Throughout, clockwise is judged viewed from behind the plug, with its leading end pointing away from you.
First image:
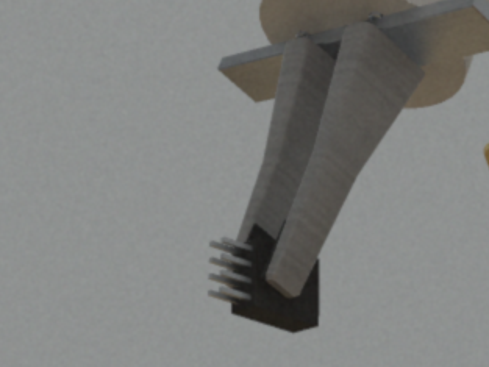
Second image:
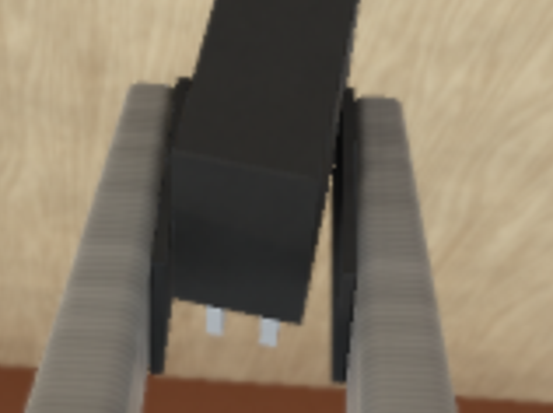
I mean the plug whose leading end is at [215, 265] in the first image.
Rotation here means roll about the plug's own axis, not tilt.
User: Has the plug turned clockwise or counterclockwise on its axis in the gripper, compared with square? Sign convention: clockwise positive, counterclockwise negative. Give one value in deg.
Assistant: 9
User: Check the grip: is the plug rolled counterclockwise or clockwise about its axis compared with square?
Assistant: clockwise
